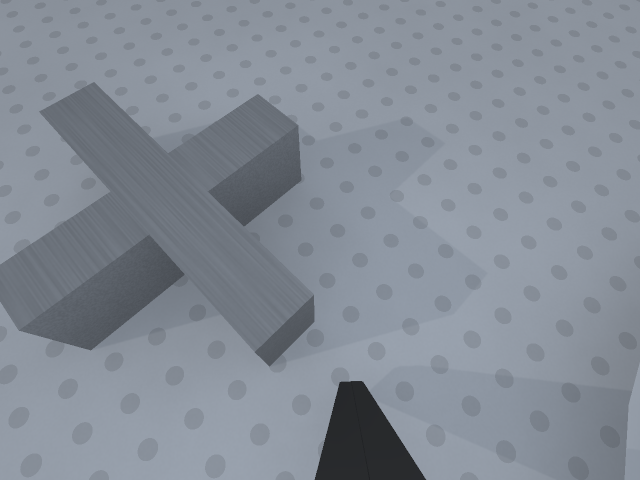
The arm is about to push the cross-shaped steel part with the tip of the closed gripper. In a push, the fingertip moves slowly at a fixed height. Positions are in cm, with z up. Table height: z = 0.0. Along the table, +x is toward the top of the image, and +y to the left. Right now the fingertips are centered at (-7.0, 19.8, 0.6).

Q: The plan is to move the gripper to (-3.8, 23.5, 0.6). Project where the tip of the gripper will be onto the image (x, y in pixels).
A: (227, 278)

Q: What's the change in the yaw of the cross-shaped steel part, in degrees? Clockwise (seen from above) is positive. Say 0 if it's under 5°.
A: 0

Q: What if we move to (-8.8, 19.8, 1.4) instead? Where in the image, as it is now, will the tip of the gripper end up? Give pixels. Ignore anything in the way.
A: (356, 470)
